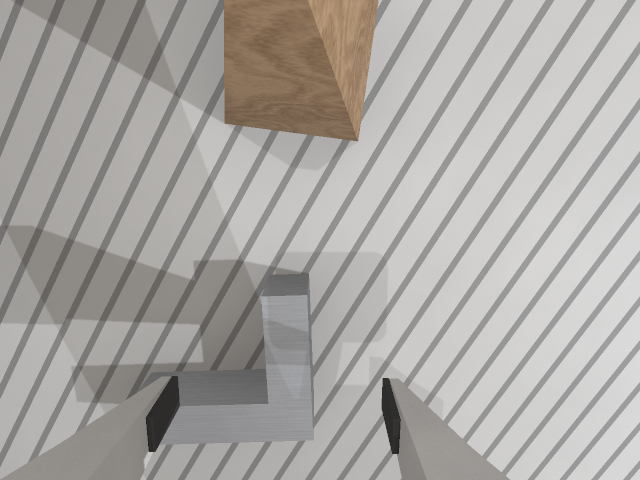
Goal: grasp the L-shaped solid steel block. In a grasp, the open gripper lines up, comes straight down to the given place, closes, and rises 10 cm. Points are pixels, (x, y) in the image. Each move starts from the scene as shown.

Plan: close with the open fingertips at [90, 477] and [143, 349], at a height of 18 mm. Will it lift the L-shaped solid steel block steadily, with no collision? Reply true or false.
false

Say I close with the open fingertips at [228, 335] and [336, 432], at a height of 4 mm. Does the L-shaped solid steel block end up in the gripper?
Yes.

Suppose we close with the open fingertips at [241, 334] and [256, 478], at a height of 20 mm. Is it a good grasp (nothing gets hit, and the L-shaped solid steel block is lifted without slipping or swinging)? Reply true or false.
true

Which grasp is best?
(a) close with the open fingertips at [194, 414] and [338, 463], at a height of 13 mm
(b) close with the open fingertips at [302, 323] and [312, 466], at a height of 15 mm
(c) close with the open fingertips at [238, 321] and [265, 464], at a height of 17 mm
(c)
